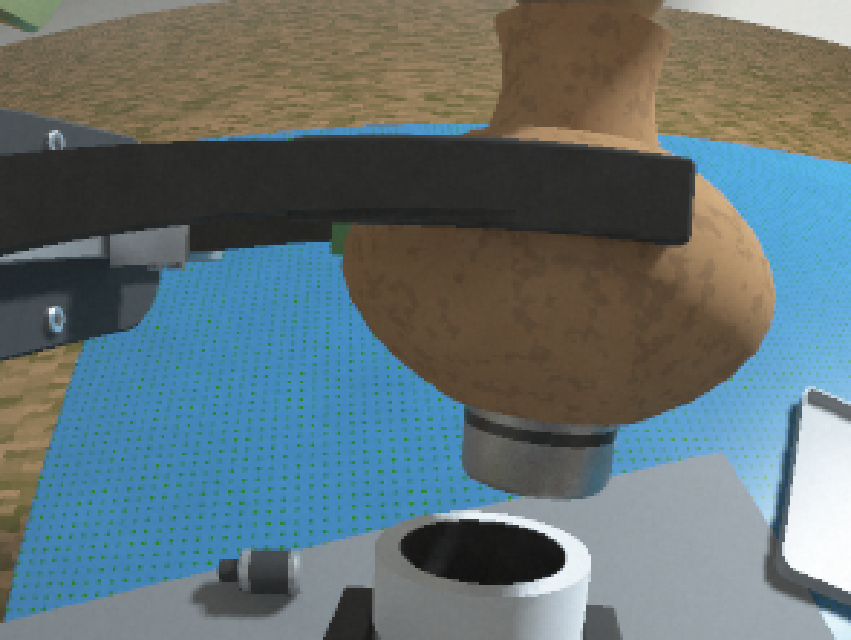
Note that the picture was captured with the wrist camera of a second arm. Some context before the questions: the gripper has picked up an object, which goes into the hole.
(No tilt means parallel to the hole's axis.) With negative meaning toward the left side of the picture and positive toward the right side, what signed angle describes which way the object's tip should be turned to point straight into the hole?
+2°
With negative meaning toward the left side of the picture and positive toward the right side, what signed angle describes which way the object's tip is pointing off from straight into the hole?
-2°
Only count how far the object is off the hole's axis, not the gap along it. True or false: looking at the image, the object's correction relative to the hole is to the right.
False
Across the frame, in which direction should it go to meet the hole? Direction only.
left
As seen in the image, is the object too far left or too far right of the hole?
Too far right
